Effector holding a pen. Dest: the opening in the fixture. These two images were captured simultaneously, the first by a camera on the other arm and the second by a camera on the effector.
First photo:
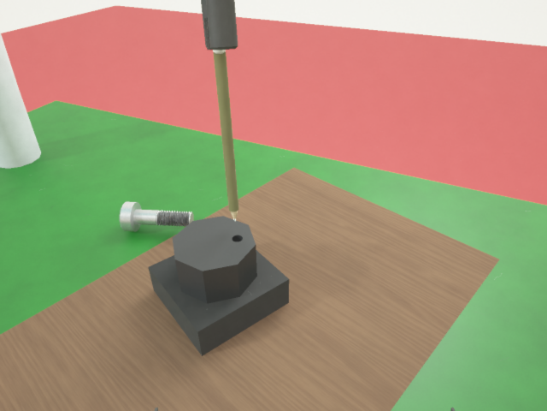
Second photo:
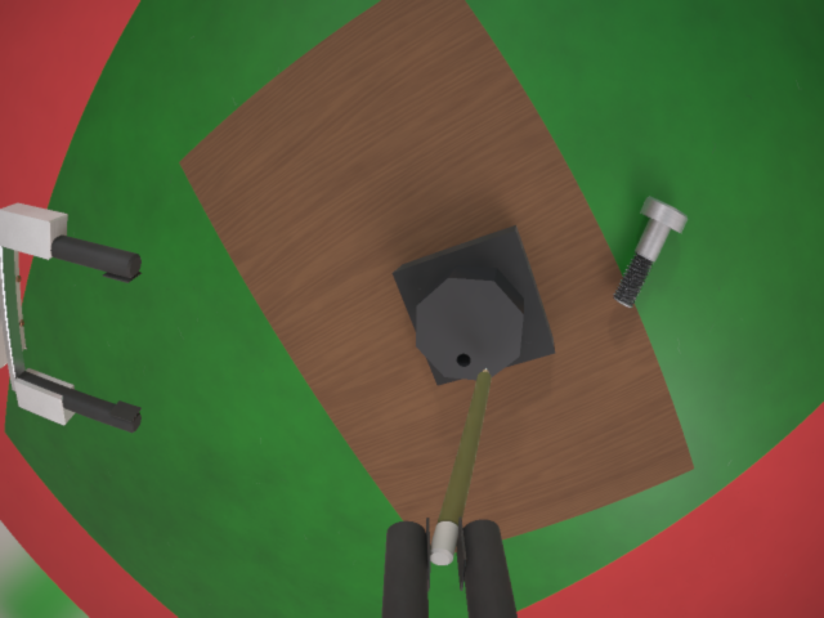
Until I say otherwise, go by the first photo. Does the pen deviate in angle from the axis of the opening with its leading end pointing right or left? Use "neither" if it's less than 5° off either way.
neither

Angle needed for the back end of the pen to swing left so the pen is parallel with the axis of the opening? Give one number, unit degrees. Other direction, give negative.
-1

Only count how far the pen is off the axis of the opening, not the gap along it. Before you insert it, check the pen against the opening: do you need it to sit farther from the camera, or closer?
Closer

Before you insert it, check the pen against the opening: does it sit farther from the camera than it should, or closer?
Farther

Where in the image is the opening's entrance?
[237, 238]

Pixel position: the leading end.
[235, 221]

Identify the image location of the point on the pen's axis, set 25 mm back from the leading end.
[232, 195]

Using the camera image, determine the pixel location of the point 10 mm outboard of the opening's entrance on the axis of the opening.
[236, 228]

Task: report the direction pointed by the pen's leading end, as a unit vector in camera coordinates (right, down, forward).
[0.02, 0.81, 0.58]

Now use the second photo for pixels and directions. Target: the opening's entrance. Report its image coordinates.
[463, 360]

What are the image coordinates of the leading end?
[486, 369]

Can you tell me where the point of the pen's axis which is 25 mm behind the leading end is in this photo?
[482, 388]

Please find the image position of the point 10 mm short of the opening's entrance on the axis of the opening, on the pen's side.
[461, 367]

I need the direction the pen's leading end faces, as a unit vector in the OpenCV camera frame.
[0.23, -0.28, 0.93]

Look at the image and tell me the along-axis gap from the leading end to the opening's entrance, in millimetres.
6.4

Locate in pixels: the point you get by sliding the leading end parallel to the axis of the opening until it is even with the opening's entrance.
[487, 364]

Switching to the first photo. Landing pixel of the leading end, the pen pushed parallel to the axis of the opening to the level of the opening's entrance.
[235, 227]
